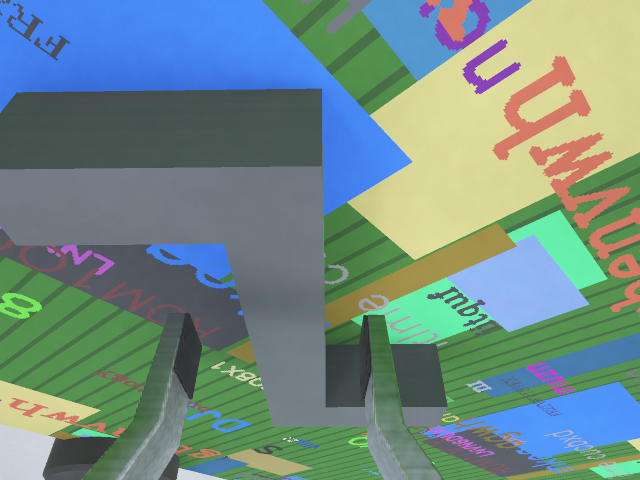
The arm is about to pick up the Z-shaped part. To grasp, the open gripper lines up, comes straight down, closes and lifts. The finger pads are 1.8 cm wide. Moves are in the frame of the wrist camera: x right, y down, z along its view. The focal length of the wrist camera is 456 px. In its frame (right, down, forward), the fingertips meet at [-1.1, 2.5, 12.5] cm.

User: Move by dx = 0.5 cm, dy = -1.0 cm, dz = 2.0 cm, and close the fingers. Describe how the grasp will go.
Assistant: It's held firmly, and lifts cleanly.

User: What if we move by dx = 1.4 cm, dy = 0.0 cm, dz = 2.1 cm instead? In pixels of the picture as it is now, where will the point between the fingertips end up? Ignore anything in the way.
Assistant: [328, 318]

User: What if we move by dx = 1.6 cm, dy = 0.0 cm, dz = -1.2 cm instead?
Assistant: [338, 341]
